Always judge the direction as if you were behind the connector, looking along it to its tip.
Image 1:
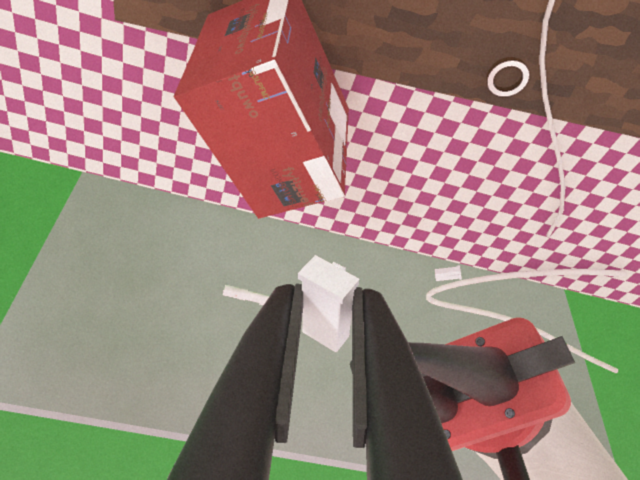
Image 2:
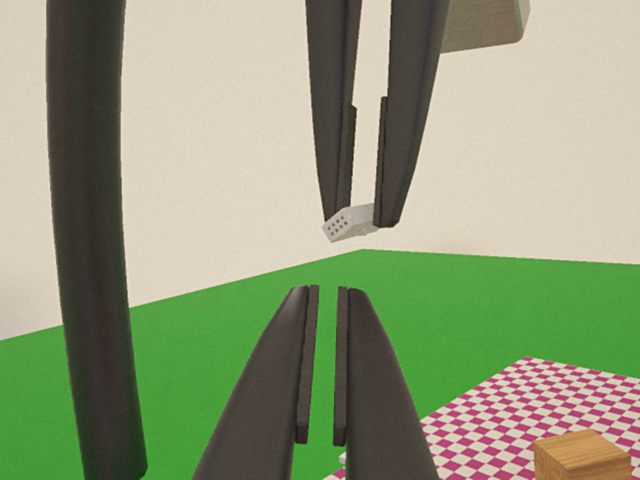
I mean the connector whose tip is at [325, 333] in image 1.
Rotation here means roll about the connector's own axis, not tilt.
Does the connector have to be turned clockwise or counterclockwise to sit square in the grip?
Counterclockwise

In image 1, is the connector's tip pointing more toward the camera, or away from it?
Away
